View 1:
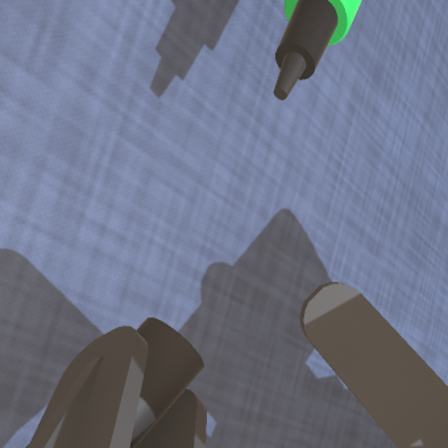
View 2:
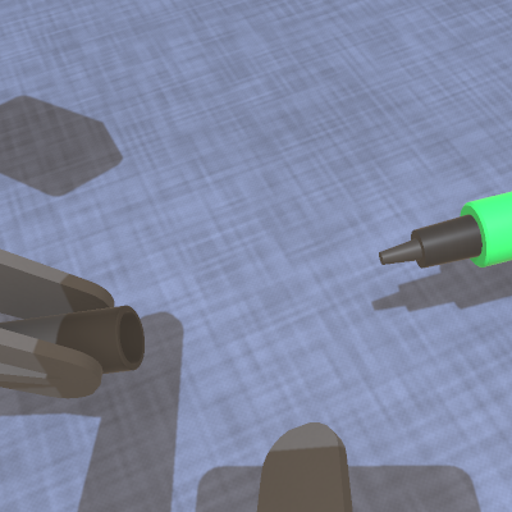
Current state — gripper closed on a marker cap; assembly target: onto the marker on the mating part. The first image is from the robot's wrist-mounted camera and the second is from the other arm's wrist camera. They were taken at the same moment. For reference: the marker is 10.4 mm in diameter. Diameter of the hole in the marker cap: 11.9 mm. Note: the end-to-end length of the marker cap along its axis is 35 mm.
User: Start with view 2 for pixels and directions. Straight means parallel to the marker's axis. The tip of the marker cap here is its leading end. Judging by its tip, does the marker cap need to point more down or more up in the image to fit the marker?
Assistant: up

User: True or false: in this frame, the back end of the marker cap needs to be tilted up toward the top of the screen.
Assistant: False

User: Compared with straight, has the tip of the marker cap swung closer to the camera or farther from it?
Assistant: closer

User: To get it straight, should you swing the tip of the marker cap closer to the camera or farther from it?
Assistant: farther

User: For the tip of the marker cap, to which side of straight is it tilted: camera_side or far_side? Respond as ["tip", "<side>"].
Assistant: ["tip", "camera_side"]

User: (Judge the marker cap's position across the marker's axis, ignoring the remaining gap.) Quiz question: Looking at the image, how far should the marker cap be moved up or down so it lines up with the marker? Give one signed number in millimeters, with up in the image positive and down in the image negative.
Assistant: +3.6 mm
